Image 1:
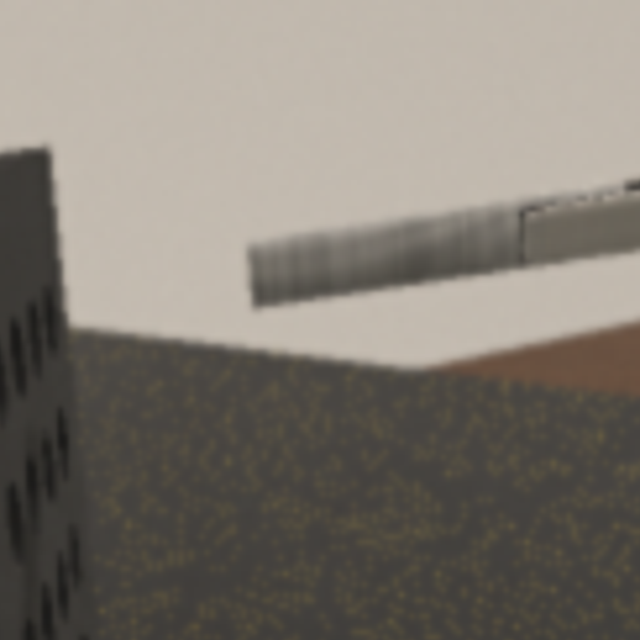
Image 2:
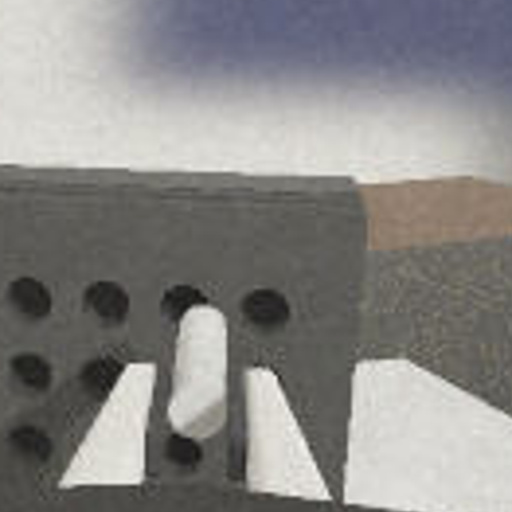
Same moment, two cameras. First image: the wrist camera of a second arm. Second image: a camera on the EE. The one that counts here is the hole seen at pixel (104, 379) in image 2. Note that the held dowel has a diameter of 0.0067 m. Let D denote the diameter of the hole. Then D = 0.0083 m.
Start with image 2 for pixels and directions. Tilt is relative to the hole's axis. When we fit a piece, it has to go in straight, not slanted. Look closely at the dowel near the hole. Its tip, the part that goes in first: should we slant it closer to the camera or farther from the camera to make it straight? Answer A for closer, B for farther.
A
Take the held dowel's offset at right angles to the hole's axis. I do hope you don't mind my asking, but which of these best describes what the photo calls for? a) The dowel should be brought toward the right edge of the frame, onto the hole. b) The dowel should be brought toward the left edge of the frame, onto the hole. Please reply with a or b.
b
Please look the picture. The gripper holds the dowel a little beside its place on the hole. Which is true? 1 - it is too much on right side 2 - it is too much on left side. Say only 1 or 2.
1
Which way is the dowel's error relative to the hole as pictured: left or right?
Right
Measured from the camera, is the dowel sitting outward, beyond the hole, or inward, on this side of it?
Inward
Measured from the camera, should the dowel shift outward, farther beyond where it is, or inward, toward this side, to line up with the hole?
Outward
